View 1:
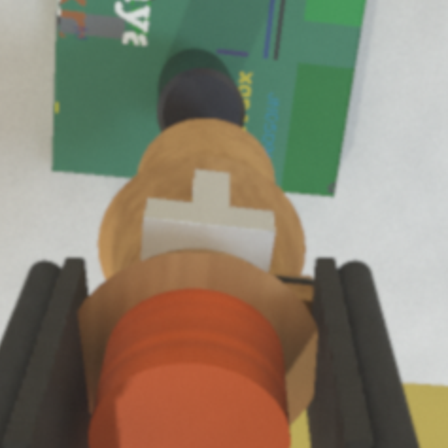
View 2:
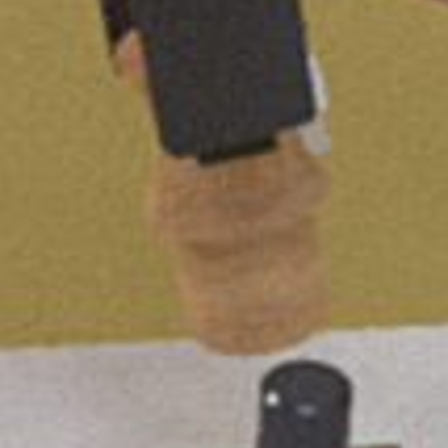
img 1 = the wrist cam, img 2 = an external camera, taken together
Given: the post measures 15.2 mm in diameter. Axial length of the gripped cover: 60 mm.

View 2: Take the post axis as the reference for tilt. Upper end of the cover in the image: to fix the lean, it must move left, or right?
right

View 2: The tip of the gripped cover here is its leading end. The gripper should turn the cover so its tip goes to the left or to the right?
So the tip goes to the left.

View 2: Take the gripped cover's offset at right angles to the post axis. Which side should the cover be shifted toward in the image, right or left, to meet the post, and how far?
Right, 8.1 mm

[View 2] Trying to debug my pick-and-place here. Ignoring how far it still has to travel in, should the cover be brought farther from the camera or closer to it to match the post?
Farther

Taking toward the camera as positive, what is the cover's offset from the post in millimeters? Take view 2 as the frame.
2.8 mm

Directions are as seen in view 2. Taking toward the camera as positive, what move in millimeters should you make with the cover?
-2.8 mm
